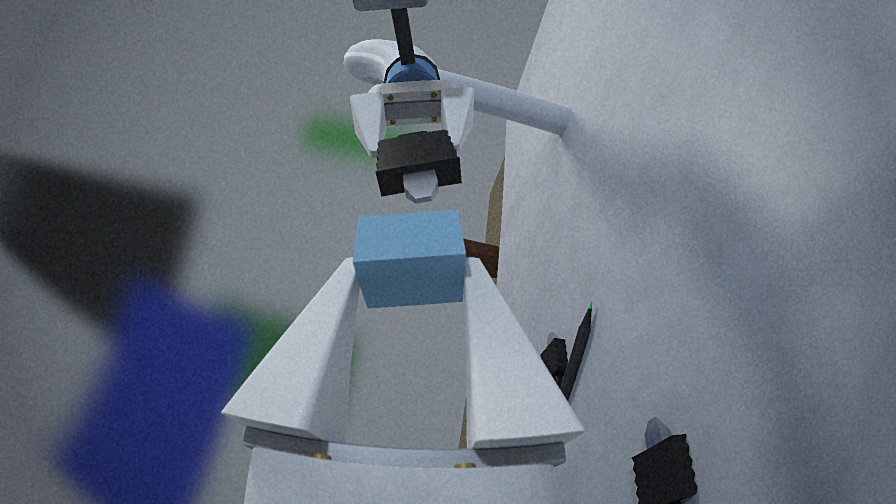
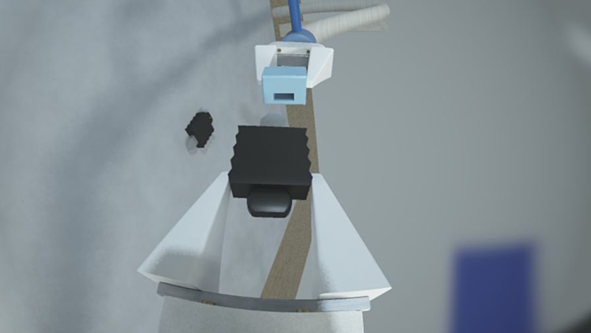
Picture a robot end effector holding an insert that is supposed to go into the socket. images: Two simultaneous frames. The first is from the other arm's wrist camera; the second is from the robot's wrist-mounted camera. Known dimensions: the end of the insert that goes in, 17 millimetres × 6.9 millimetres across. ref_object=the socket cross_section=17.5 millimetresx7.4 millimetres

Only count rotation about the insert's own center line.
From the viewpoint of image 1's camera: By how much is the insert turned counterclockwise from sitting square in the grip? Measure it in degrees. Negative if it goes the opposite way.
5.0
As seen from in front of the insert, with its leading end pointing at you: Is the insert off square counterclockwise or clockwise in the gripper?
Counterclockwise
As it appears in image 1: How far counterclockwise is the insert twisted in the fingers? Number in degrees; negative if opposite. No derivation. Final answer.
5.0
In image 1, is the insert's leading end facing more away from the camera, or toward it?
Toward
